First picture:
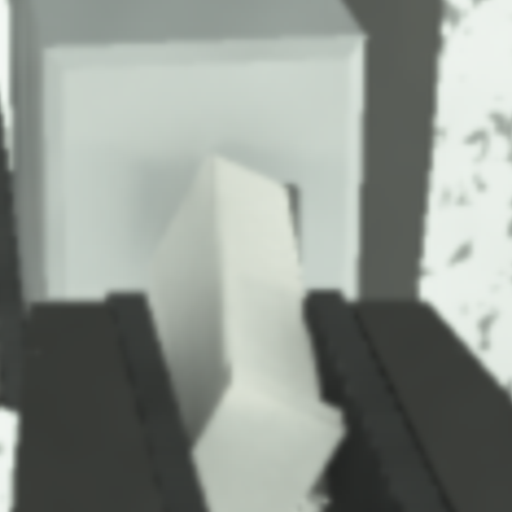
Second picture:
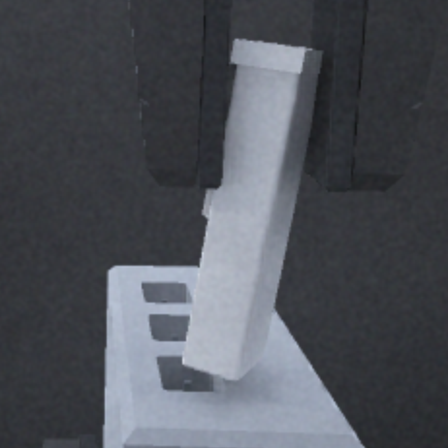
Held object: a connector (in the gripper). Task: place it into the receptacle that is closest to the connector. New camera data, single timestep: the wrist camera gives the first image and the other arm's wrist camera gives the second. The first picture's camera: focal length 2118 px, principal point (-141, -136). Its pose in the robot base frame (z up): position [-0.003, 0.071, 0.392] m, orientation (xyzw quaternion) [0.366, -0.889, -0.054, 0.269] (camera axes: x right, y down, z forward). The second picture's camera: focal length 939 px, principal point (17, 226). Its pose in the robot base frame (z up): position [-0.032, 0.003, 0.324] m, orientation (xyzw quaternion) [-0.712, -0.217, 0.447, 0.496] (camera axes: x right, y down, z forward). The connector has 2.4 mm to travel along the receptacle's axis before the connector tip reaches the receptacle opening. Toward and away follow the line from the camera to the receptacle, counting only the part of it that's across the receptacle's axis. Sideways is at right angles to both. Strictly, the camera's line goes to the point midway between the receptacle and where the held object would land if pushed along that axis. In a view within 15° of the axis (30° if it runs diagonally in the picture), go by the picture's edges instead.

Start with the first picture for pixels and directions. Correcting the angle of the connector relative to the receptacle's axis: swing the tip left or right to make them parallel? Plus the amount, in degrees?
7 degrees left
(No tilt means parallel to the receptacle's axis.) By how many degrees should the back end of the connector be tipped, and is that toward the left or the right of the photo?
7°, toward the right.
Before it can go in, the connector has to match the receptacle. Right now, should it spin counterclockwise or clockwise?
counterclockwise
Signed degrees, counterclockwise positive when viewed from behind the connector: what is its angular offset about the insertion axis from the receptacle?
-26
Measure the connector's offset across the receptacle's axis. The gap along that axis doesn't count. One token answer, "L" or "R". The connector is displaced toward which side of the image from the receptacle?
L
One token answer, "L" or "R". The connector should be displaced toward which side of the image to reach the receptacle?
R
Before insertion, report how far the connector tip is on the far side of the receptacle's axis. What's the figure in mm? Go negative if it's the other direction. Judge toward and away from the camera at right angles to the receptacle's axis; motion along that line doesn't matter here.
-3.8
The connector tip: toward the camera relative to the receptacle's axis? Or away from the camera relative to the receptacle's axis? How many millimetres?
3.8 mm toward
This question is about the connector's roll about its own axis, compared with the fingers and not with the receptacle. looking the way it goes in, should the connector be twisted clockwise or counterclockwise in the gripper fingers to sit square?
counterclockwise
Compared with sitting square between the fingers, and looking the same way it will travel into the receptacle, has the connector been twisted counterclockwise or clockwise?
clockwise
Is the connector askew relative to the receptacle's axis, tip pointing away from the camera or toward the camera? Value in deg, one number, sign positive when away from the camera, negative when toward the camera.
3
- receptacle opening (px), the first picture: (252, 251)
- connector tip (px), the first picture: (217, 227)
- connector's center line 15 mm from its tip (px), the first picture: (227, 344)
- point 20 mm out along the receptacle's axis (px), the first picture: (319, 416)
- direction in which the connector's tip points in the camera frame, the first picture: [0.12, -0.28, 0.95]
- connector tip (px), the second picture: (223, 361)
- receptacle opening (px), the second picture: (189, 373)
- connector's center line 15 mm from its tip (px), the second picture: (253, 208)
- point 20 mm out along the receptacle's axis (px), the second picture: (198, 172)
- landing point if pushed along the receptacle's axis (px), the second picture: (222, 385)
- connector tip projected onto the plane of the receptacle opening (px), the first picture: (210, 210)
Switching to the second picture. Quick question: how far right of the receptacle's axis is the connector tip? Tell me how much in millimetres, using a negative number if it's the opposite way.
3.1
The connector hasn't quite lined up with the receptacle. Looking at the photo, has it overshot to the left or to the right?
It has overshot to the right.
